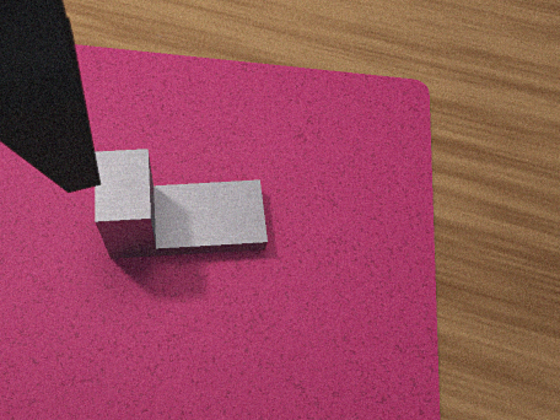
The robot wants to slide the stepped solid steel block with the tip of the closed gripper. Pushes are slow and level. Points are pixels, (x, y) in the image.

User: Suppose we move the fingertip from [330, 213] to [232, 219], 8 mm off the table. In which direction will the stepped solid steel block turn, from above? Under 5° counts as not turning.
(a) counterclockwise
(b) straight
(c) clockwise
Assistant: b
